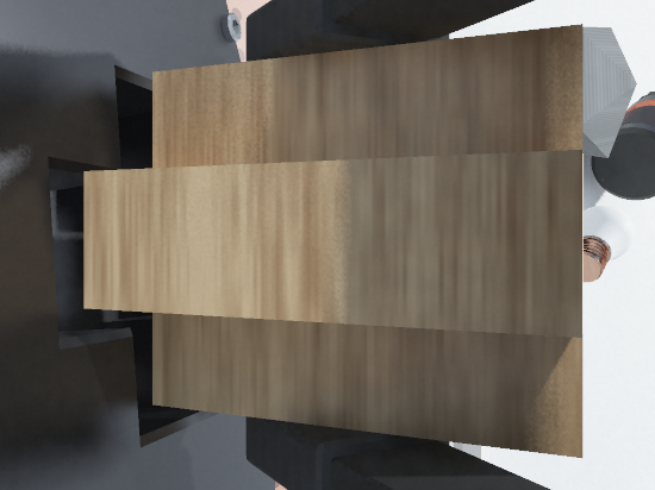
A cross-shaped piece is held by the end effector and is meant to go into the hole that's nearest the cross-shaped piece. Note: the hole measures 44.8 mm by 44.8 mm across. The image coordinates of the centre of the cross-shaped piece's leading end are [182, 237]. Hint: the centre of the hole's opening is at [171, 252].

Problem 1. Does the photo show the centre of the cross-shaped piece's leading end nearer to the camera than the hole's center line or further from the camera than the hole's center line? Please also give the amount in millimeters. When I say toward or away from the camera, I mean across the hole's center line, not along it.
Nearer, 0.5 mm

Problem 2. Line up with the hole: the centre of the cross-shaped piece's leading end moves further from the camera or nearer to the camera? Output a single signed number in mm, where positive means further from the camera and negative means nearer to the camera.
0.5

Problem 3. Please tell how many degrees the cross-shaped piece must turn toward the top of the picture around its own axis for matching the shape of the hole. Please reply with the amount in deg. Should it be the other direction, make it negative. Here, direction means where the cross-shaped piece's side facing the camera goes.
2

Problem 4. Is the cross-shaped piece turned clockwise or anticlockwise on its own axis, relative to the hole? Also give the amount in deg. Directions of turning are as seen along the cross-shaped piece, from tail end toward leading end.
Anticlockwise, 2°

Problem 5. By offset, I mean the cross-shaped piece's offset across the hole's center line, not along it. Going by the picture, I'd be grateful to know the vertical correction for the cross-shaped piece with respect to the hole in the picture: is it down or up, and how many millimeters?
Down, 1.8 mm

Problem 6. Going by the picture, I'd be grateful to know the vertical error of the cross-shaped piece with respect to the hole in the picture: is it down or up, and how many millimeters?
Up, 1.8 mm

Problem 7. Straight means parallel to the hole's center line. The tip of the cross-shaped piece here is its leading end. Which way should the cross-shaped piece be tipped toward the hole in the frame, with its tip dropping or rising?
dropping

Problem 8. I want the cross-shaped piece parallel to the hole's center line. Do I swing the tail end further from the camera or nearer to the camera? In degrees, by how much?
Further, 1°

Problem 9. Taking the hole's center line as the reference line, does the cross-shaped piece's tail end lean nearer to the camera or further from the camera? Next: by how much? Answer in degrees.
Nearer, 1°

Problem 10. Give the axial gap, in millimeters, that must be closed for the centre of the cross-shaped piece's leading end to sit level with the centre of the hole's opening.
2.3 mm

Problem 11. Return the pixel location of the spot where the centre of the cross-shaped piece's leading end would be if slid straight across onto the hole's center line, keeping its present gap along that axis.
[185, 251]

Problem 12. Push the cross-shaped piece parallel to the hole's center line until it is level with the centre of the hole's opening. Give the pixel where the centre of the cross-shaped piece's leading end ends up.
[167, 239]

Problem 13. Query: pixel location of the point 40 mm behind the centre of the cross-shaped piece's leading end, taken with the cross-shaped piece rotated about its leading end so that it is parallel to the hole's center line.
[499, 201]
